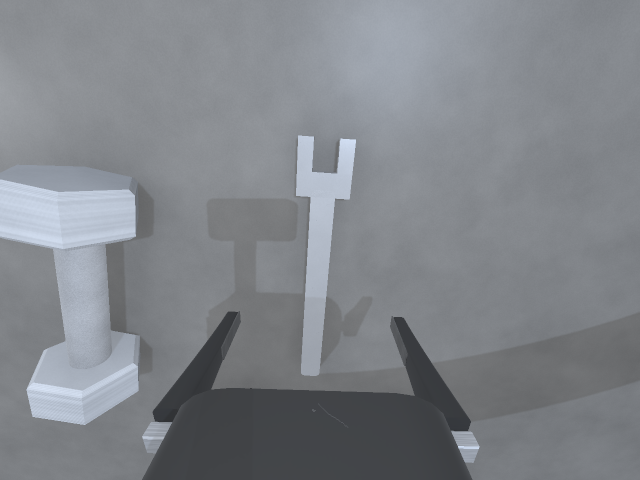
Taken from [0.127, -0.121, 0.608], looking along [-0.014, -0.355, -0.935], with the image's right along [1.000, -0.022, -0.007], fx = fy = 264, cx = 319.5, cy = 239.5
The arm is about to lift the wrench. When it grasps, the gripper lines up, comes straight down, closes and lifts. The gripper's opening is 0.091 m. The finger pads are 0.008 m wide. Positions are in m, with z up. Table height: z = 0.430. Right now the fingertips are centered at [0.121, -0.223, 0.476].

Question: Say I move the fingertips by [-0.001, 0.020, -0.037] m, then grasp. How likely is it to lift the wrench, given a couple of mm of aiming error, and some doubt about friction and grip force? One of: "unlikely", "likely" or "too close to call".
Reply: too close to call
